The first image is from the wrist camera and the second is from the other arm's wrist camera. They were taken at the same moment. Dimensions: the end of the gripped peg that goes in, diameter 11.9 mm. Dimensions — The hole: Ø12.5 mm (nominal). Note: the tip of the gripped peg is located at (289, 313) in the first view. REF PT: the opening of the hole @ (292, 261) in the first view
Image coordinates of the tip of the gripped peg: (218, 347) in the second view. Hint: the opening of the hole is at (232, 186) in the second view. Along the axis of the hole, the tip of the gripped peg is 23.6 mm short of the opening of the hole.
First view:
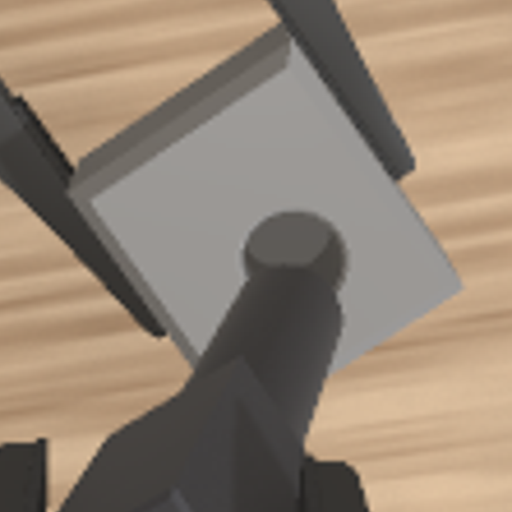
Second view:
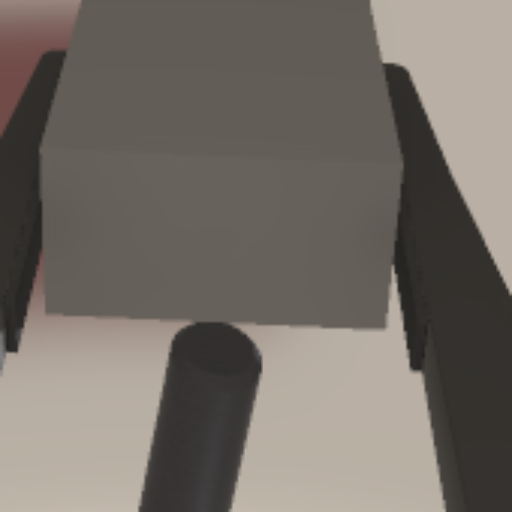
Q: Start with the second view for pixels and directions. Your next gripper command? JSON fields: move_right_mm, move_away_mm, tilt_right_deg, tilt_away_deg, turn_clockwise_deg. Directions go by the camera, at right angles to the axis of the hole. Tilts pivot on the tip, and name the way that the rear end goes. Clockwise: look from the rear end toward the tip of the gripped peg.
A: {"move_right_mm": 1.0, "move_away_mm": 1.4, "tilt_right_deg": 8, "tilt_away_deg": 6, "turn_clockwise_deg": 0}
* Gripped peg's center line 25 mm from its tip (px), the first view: (255, 388)
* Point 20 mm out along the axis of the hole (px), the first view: (302, 309)
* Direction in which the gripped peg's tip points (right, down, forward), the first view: [0.25, -0.12, 0.96]
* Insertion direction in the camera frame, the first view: [0.07, -0.13, 0.99]
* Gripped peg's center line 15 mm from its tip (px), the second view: (198, 444)
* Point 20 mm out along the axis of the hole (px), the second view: (227, 316)
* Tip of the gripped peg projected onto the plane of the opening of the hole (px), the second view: (224, 194)
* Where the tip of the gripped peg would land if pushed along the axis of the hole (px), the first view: (279, 256)
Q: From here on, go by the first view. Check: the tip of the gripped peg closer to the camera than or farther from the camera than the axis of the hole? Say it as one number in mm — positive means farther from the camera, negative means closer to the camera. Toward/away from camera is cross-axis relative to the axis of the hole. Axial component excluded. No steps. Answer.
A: -0.9
